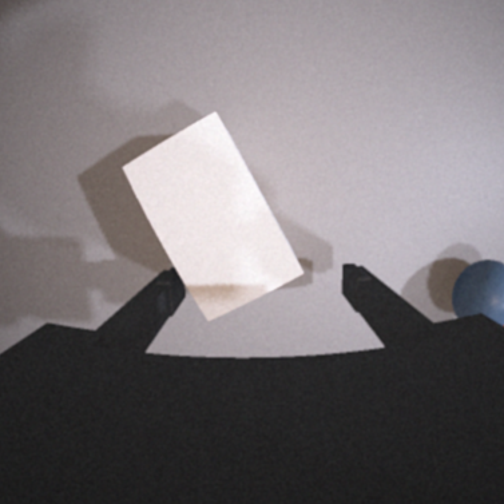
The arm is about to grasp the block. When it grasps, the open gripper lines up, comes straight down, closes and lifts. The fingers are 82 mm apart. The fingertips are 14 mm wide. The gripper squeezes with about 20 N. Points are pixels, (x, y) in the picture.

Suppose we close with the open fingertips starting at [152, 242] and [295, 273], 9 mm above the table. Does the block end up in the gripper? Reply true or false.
false
